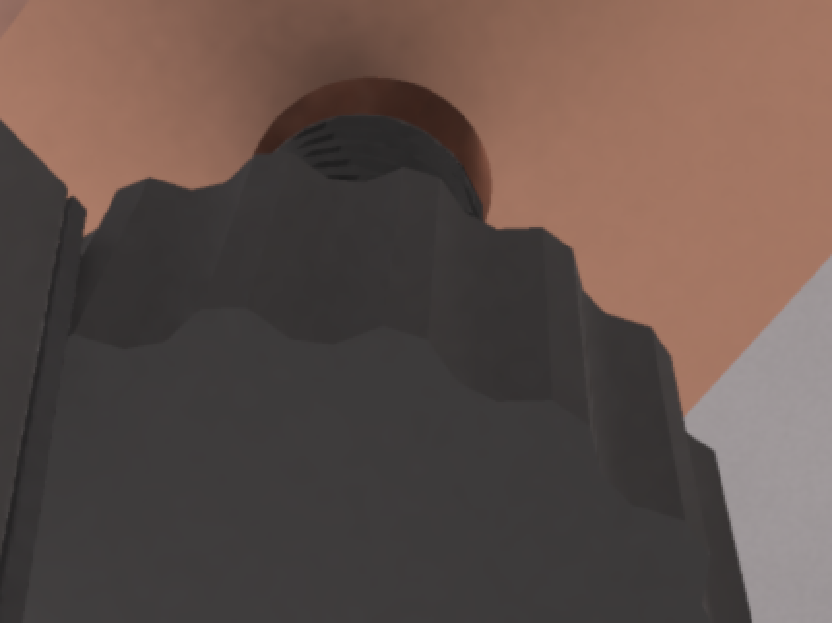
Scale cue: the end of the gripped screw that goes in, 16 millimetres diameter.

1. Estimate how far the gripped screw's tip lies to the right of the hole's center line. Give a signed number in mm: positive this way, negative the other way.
-0.7

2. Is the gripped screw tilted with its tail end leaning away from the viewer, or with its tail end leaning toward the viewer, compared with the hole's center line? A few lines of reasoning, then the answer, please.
Tip at [365, 220]
30 mm back along its center line: [325, 447]
If it were straight, that would be at [422, 475]
The difference has a component of 42.7 px toward the viewer
At about 16.99 px/mm, that's 42.7 / 16.99 = 2.5 mm
Its tail end leans asin(2.5 / 30) = 5° that way, so its tip points away from the viewer
Answer: Toward

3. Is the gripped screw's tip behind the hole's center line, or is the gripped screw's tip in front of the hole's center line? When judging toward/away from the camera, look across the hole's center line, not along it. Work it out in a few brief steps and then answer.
Tip at [365, 220], hole at [368, 192]
Gap along the axis ≈ 6.7 mm
Pushed straight in, it lands at [355, 178]
Its miss has a component of 16.1 px toward the viewer
Scale that way ≈ 13.01 px/mm
Offset = 16.1 / 13.01 = 1.2 mm
Answer: In front

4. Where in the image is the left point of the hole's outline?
[248, 219]

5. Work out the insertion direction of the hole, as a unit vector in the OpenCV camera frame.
[-0.03, -0.29, 0.96]

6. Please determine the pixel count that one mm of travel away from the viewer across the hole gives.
13.0
